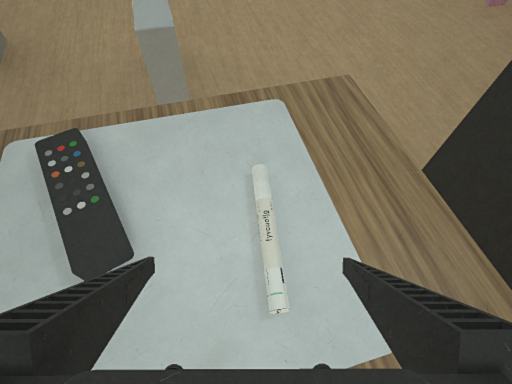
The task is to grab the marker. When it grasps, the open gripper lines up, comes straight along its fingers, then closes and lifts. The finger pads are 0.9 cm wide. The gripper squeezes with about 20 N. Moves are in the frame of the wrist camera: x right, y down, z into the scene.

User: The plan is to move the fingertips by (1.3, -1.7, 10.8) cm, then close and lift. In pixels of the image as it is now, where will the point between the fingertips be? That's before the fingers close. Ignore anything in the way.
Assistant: (266, 217)

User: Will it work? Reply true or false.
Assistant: true
